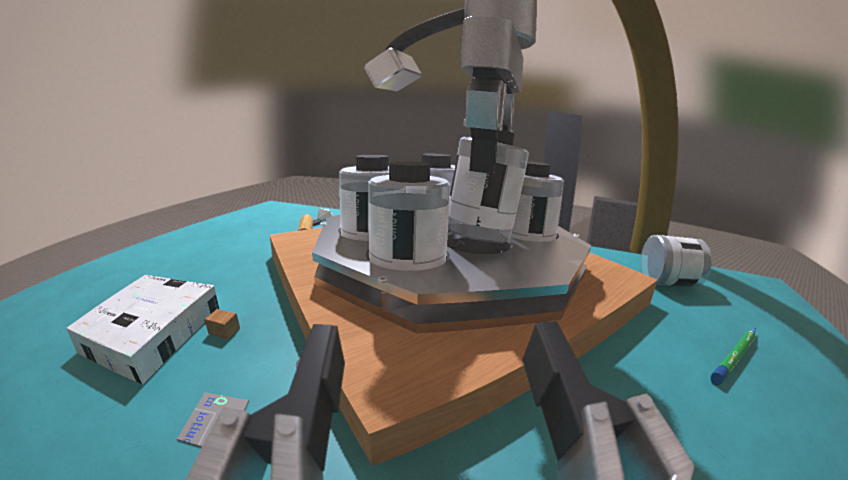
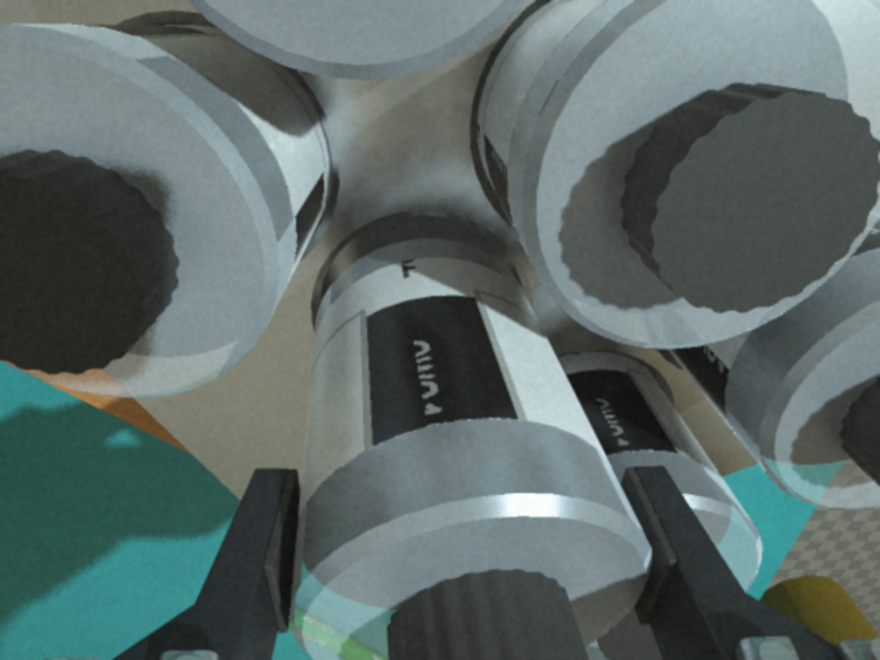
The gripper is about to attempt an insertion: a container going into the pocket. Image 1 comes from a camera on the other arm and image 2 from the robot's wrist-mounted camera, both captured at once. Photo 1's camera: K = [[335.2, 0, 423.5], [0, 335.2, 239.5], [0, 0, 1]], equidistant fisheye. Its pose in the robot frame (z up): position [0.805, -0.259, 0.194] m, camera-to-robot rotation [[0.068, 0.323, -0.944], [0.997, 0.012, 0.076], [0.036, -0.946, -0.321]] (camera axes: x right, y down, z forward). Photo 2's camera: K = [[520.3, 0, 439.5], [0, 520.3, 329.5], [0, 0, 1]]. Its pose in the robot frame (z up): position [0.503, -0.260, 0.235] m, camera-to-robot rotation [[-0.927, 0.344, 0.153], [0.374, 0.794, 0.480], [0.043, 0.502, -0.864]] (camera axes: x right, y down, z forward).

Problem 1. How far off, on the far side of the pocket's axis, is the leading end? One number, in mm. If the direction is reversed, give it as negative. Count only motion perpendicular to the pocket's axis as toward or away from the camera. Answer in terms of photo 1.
0.0

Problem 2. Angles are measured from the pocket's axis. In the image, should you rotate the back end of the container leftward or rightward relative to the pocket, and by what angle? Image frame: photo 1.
Leftward, 7°

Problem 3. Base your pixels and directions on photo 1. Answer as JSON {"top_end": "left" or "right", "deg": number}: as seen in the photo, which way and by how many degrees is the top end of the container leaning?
{"top_end": "right", "deg": 7}

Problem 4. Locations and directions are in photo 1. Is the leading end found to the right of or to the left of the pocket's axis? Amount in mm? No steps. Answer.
0.2 mm left

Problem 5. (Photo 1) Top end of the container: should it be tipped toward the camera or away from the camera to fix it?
toward

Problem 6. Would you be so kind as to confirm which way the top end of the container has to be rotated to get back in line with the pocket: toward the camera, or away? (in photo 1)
Toward

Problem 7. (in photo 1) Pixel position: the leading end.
(476, 232)

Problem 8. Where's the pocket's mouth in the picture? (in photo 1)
(476, 240)

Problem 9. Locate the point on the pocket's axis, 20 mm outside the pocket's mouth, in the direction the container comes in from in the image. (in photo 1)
(478, 219)

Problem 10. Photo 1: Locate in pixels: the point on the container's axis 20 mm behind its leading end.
(481, 210)

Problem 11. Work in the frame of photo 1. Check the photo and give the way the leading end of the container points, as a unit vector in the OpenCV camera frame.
[-0.17, 0.95, 0.26]

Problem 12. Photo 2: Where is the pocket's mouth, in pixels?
(423, 318)

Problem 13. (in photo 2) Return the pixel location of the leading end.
(423, 331)

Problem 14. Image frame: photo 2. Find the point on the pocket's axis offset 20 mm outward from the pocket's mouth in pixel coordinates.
(424, 355)

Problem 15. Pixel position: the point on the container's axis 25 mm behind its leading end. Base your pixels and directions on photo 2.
(435, 391)

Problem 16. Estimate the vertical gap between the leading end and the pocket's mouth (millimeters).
7.8

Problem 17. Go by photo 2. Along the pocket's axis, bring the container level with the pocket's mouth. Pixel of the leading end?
(423, 317)

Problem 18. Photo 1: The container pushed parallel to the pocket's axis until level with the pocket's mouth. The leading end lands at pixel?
(476, 240)

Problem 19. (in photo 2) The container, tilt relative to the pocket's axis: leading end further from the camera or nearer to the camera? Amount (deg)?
7° nearer
